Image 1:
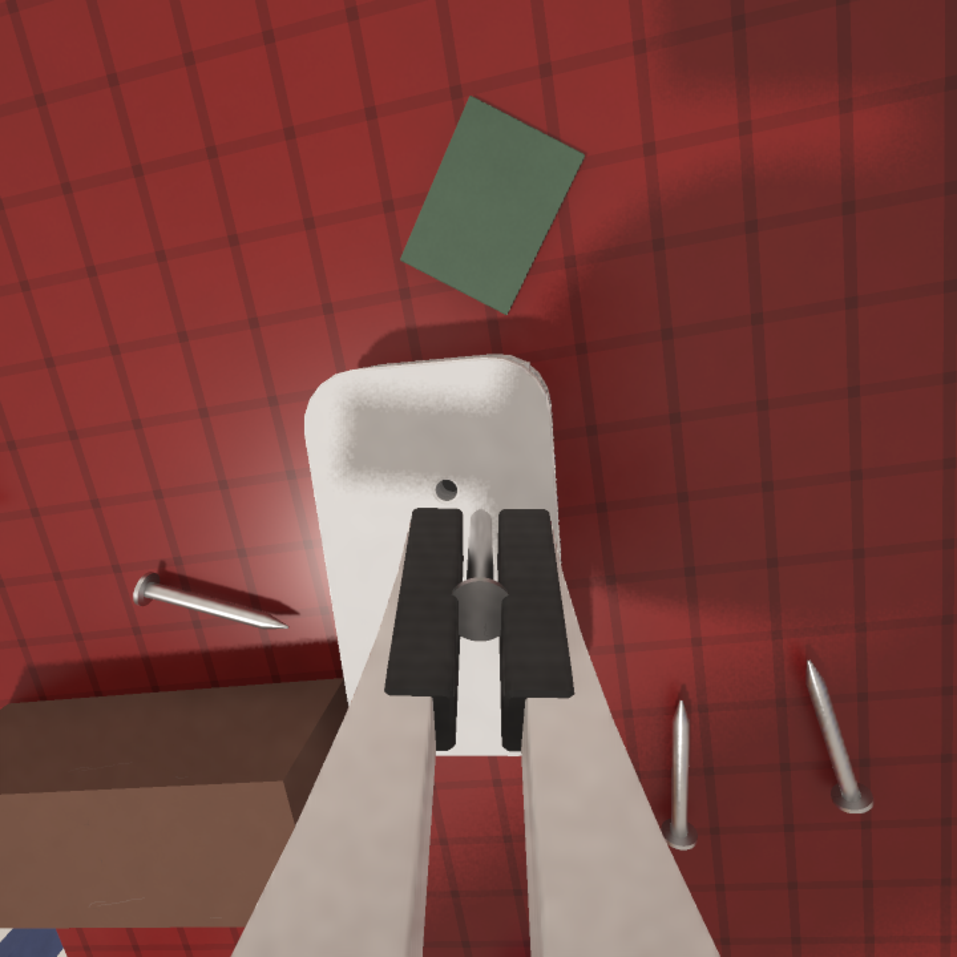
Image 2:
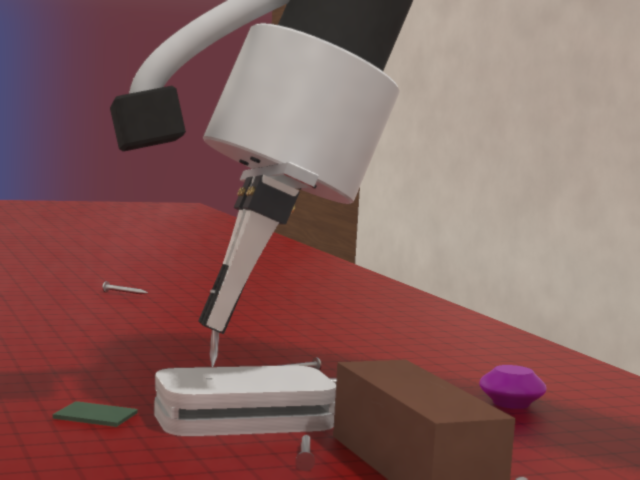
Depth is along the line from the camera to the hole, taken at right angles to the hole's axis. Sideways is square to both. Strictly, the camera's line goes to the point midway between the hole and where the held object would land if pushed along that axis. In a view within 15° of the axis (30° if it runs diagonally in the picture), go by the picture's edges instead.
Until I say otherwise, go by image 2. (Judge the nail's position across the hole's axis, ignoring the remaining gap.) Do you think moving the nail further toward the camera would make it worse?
No
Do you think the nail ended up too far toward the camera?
No
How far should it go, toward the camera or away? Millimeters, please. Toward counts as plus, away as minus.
+7.2 mm
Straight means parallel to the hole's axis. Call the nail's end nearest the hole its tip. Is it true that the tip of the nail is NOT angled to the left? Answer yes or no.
no
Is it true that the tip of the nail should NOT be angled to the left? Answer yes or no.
yes
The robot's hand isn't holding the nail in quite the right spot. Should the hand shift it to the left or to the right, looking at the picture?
It should shift it to the left.
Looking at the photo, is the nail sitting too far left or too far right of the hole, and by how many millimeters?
Too far right, 1.2 mm
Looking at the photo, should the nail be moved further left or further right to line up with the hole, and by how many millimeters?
Further left, 1.2 mm
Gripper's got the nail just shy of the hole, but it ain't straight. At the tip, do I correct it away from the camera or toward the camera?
Away
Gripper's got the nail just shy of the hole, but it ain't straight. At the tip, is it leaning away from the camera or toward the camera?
Toward
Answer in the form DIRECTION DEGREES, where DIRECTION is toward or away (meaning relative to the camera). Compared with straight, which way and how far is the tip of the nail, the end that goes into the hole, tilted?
toward 7
